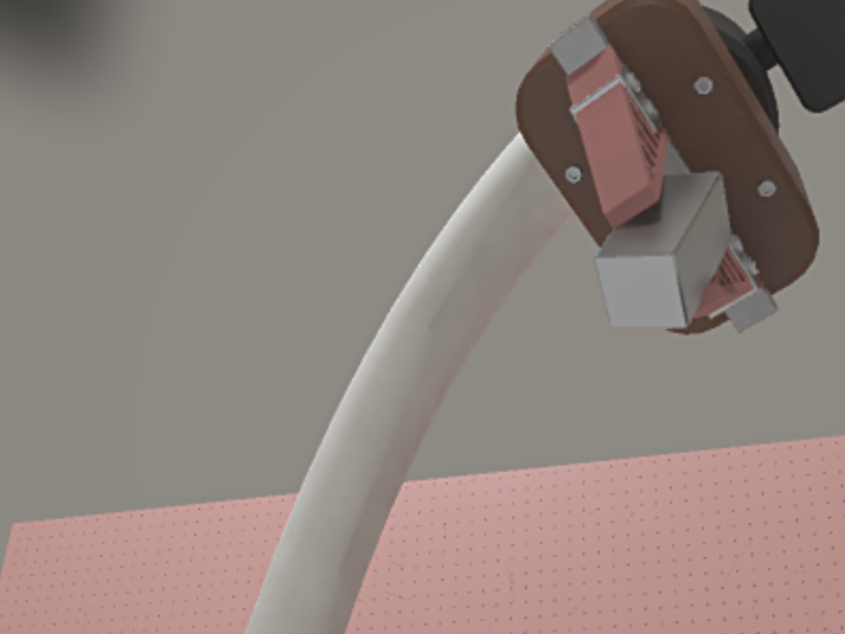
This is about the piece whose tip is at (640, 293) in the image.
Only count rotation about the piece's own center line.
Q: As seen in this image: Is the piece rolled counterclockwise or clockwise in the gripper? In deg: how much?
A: 23.4° clockwise
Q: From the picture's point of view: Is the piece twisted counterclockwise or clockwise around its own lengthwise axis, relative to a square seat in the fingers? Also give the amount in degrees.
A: 23.4° clockwise
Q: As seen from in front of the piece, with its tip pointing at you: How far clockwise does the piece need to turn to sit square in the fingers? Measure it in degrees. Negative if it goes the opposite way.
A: -23.4
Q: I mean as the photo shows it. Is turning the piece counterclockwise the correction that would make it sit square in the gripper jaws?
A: Yes
